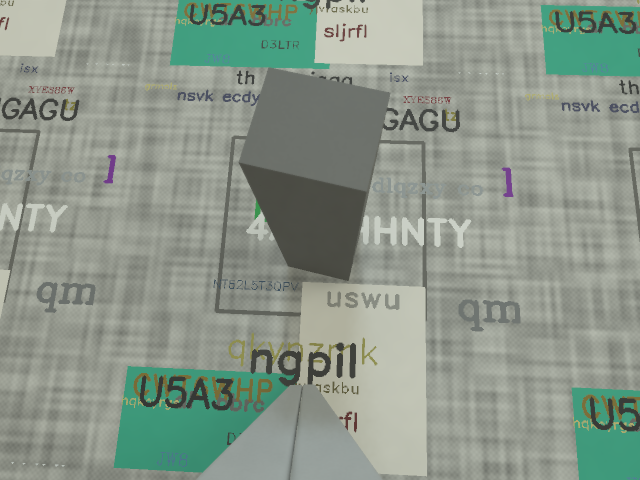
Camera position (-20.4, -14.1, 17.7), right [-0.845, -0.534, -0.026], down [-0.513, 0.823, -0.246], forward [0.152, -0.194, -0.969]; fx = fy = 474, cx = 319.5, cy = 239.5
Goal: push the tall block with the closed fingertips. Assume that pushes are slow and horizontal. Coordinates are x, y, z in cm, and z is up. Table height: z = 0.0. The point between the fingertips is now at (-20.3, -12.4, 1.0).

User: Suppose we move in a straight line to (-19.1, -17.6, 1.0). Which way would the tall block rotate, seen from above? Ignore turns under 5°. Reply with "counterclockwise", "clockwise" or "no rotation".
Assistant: counterclockwise

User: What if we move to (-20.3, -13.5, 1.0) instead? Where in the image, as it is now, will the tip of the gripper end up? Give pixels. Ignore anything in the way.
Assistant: (321, 371)

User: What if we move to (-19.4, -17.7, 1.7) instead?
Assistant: (362, 253)

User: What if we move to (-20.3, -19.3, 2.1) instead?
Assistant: (411, 223)
